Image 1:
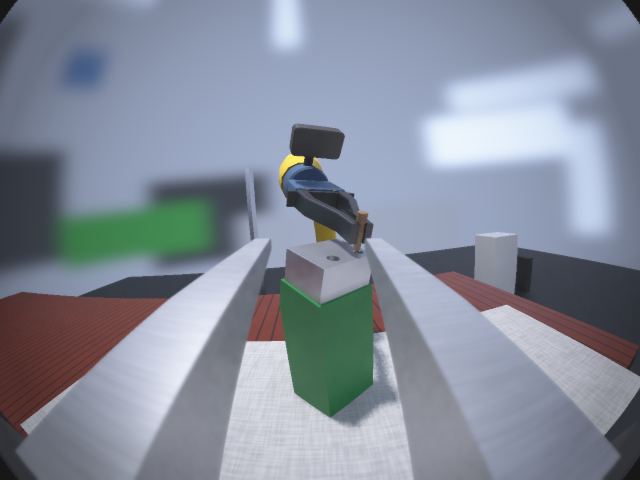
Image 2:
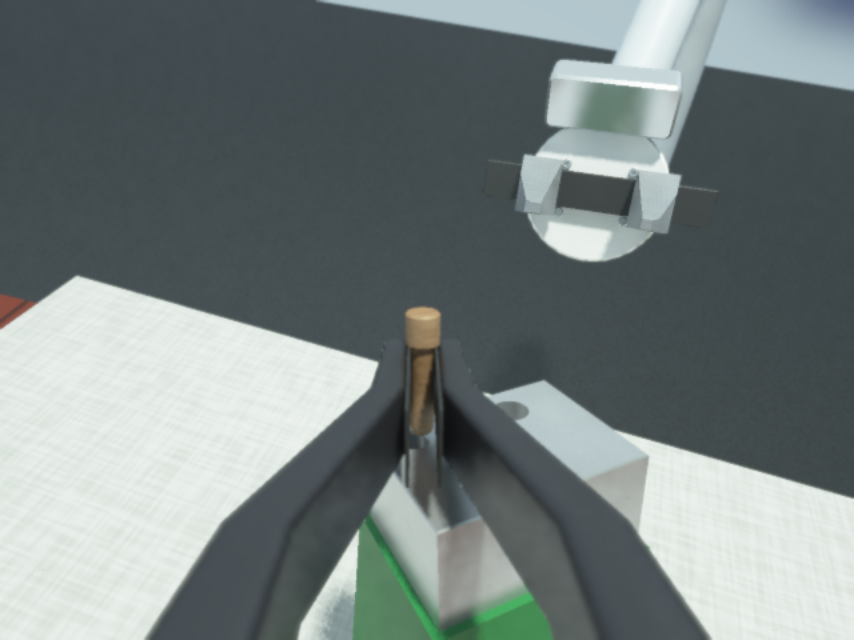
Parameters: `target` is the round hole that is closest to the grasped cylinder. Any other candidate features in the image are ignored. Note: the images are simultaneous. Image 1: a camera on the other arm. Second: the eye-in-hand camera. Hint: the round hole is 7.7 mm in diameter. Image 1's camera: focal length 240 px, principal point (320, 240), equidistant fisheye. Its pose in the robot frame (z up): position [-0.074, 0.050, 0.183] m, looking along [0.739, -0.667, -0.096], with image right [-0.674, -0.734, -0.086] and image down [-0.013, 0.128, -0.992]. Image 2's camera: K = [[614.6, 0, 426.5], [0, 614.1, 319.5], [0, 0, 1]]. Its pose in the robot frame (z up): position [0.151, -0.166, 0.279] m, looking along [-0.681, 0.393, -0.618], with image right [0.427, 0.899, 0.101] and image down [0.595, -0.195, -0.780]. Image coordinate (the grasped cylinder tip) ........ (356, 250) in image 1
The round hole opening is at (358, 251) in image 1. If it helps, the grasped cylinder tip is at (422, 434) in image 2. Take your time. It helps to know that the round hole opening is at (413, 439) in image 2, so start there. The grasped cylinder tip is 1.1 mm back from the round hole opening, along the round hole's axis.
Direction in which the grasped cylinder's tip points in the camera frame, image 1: [-0.10, 0.92, 0.39]

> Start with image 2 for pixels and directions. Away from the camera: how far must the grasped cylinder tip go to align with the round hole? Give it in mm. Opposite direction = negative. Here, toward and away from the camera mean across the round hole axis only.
-0.6
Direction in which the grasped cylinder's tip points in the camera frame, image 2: [-0.01, 0.95, 0.32]

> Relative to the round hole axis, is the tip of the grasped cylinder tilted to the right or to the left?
Left

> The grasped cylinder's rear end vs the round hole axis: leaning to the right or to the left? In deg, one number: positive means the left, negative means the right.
-2
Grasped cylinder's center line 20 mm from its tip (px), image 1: (360, 229)

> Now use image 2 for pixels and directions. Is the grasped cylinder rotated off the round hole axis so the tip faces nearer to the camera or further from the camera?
Nearer

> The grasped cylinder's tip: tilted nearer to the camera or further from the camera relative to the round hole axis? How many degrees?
5° nearer
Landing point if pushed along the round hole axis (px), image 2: (422, 437)
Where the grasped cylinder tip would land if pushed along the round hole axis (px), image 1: (356, 252)
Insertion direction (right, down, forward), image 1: [-0.11, 0.95, 0.31]
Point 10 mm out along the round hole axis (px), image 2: (411, 407)
